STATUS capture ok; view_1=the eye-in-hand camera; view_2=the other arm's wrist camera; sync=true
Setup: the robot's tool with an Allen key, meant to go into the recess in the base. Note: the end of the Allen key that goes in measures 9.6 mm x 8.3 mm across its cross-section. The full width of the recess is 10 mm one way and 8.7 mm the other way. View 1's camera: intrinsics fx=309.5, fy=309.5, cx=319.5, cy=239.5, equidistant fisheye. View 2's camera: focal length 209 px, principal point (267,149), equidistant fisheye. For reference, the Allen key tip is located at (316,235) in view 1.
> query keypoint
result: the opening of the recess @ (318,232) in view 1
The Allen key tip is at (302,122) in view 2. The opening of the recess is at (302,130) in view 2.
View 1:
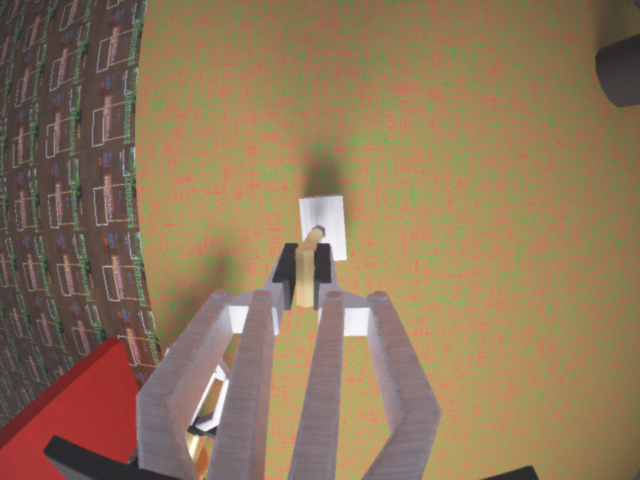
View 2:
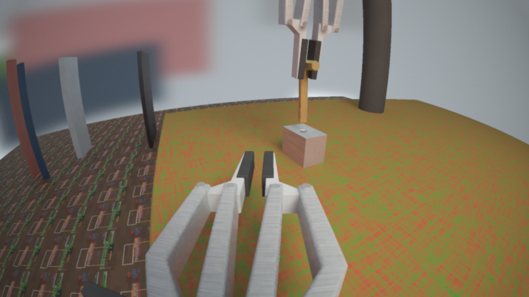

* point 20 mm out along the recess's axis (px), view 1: (317,237)
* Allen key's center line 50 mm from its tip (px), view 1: (308,253)
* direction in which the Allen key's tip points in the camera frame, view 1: [0.06, -0.19, 0.98]
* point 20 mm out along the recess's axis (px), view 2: (304,113)
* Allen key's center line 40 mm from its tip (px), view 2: (303,85)
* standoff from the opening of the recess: 0.011 m
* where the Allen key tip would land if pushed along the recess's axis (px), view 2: (301,131)
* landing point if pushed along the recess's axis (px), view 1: (316,232)

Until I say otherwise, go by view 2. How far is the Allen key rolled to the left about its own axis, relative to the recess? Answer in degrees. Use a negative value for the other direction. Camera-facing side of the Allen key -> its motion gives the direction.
4

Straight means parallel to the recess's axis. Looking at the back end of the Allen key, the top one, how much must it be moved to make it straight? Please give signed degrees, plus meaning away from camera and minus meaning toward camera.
+2°

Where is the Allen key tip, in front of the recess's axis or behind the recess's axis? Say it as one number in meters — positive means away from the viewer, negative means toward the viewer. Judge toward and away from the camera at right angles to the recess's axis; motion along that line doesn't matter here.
-0.001

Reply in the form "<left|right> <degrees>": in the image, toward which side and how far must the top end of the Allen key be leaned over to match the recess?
right 2

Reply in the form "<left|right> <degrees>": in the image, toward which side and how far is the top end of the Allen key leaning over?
left 2
